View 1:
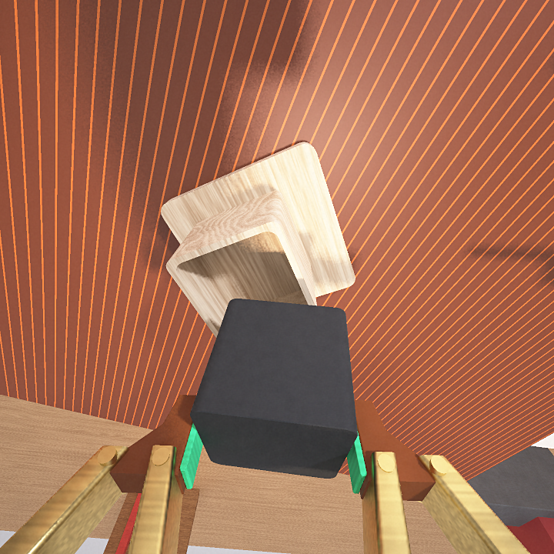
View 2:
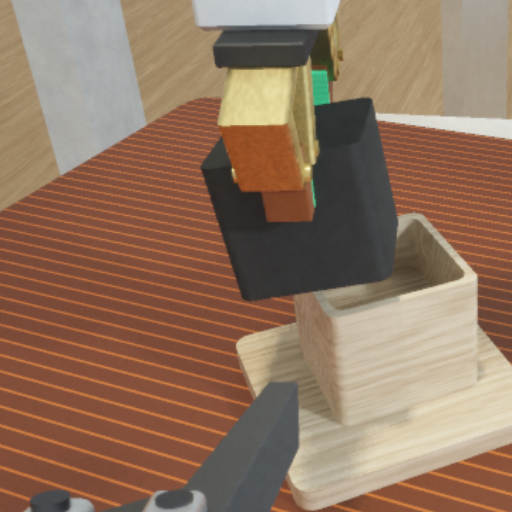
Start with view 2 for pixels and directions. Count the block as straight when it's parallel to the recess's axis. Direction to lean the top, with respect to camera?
Toward the camera.
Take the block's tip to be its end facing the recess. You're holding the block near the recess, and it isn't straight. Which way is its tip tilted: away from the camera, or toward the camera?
toward
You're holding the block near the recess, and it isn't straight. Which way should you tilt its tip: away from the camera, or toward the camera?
away
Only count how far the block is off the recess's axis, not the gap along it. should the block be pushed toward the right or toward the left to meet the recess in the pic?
toward the right
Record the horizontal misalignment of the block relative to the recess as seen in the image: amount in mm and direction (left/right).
18.2 mm left
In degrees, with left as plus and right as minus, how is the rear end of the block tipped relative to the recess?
+8°
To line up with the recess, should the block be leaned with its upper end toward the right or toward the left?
Its upper end should be leaned toward the right.
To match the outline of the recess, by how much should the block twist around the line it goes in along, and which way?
Anticlockwise, 24°.
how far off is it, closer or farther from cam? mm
closer, 16.4 mm
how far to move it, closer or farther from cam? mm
farther, 16.4 mm
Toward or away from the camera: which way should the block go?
Away from the camera
